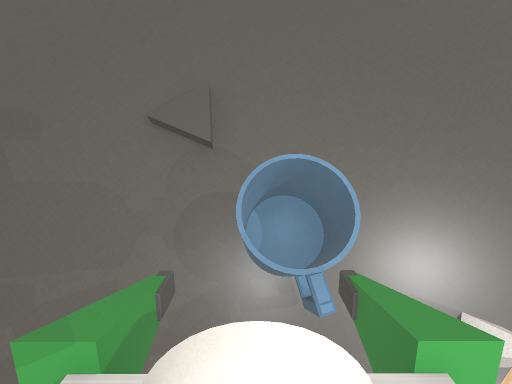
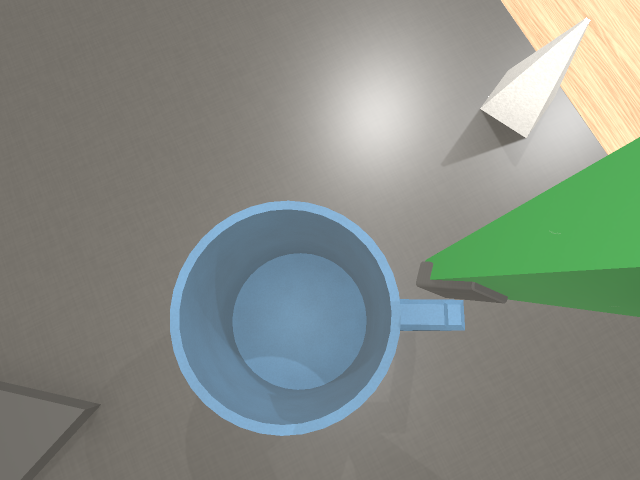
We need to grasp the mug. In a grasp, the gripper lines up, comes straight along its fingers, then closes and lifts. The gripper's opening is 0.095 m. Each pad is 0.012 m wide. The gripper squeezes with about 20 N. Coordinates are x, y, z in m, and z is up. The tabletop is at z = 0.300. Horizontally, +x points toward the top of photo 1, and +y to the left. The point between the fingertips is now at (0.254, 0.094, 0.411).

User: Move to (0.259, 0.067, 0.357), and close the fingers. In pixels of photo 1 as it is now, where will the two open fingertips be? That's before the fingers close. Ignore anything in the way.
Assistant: (230, 275) and (353, 274)

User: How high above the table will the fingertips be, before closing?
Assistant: 0.057 m

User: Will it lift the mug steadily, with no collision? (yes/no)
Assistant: yes
